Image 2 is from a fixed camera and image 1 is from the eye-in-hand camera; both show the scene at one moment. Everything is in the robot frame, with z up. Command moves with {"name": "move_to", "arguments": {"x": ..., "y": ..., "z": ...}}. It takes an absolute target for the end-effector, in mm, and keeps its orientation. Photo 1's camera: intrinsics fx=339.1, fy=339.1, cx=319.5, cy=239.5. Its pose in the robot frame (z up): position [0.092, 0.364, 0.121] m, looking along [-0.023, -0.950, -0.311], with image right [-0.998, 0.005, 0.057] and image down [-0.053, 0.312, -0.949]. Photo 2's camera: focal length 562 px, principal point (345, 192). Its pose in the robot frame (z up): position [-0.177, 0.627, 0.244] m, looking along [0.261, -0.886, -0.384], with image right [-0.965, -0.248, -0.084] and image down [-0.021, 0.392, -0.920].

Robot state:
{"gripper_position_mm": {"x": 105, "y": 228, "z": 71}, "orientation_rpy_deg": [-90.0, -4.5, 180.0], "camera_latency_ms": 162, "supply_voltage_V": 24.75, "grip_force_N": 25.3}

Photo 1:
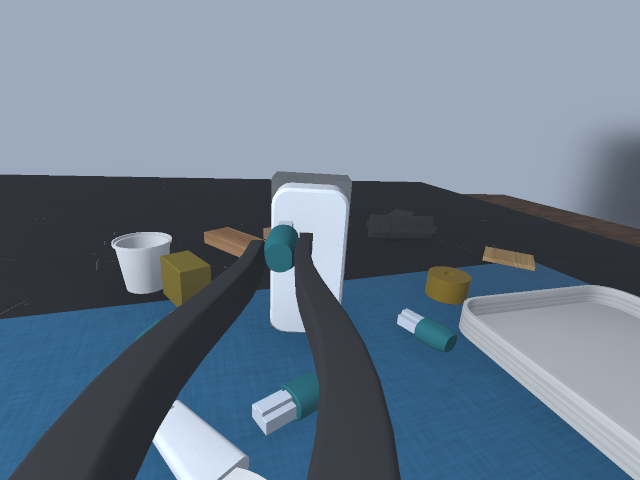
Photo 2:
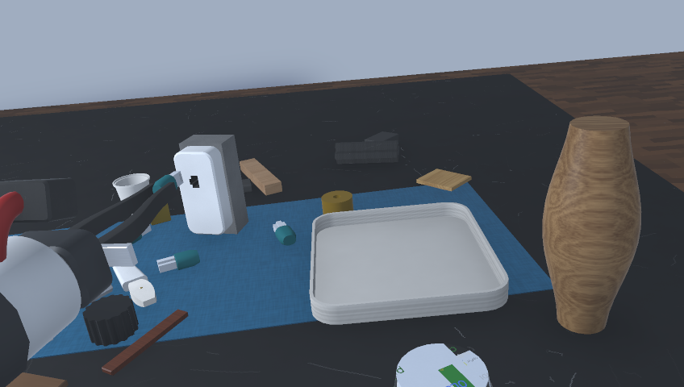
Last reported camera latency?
162 ms
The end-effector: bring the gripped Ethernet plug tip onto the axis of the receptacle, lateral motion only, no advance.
{"name": "move_to", "arguments": {"x": 96, "y": 228, "z": 62}}
